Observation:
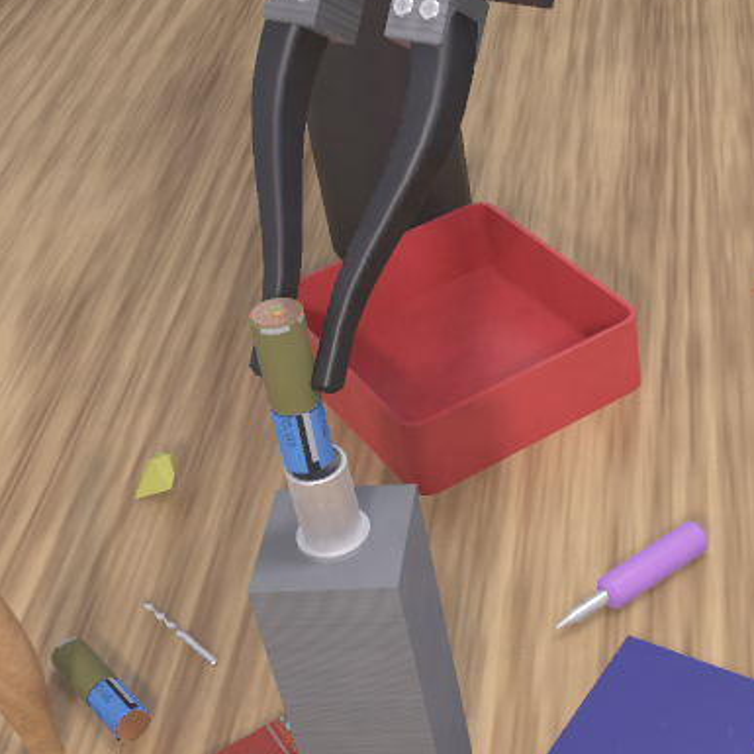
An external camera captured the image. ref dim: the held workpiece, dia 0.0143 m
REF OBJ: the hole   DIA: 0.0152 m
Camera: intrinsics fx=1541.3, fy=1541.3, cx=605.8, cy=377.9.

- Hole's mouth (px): (315, 462)
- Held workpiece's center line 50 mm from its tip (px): (275, 312)
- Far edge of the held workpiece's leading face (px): (304, 442)
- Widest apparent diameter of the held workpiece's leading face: 52 px
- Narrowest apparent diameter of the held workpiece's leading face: 32 px
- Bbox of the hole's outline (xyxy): [288, 444, 342, 480]
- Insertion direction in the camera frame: [0.08, 0.78, 0.62]
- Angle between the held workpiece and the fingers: 39°
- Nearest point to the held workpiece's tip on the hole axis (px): (314, 460)
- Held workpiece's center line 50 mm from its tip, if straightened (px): (270, 313)
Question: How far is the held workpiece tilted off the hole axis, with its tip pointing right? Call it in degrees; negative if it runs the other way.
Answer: -1
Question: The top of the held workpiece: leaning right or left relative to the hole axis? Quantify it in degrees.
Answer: Right, 1°
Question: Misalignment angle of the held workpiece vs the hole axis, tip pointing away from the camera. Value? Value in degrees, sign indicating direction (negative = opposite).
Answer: 0
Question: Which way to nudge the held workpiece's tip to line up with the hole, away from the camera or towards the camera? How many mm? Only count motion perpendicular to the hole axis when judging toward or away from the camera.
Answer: Towards, 2.1 mm
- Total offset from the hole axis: 2.5 mm
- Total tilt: 1°
